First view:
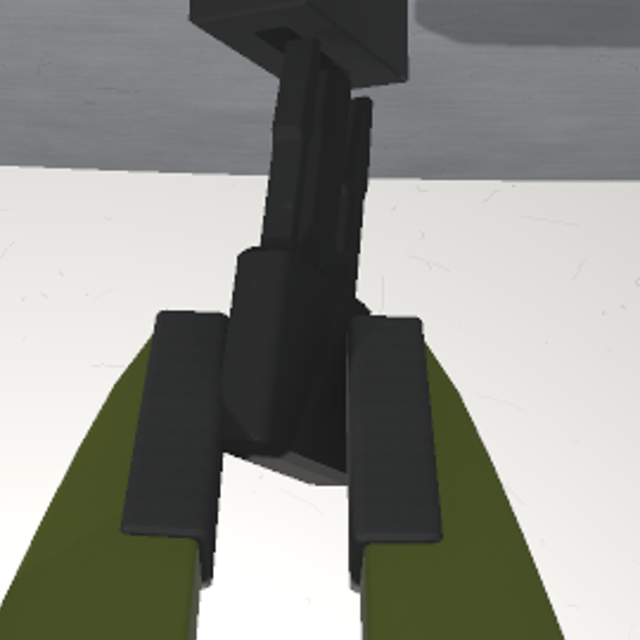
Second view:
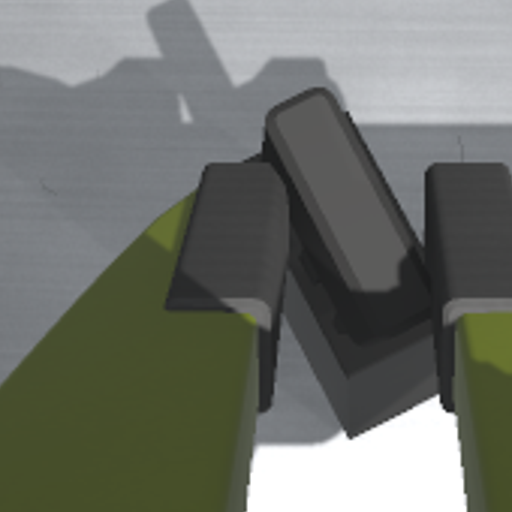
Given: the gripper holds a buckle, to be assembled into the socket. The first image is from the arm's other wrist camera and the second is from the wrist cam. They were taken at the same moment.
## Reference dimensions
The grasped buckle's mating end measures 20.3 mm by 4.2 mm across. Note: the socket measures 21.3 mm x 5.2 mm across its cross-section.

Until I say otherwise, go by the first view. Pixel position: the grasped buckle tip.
(331, 73)
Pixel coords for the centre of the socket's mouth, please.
(305, 55)
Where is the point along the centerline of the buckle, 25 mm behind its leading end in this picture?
(312, 250)
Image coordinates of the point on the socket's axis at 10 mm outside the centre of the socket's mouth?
(304, 125)
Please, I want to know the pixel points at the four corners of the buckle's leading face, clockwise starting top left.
(285, 41), (314, 36), (374, 102), (346, 106)
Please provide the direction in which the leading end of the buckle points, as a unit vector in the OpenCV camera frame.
[0.10, -0.85, 0.51]
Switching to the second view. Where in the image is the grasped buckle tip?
(320, 265)
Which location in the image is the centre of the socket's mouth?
(347, 240)
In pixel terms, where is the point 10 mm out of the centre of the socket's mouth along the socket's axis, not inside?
(346, 217)
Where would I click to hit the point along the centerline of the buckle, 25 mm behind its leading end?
(333, 243)
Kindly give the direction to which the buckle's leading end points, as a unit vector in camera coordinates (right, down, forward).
[-0.08, 0.25, 0.97]
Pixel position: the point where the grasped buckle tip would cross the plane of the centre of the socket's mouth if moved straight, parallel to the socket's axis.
(320, 273)
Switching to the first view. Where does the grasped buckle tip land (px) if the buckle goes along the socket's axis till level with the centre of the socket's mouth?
(331, 44)
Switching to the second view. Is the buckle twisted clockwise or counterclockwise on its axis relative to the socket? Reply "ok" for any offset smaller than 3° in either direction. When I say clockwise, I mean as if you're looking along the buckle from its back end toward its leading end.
ok
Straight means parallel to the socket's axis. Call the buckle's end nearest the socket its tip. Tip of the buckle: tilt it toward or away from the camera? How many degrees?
Toward, 10.2°
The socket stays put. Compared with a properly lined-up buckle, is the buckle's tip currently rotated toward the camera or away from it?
The tip is rotated 10.2° away from the camera.
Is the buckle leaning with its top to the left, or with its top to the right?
Top to the right
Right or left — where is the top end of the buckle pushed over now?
It is pushed over to the right.
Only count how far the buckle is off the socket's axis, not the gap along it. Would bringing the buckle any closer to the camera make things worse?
Yes
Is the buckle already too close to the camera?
Yes
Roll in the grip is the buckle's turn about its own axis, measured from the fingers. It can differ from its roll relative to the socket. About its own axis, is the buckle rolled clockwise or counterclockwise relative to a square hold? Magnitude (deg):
27.7° counterclockwise
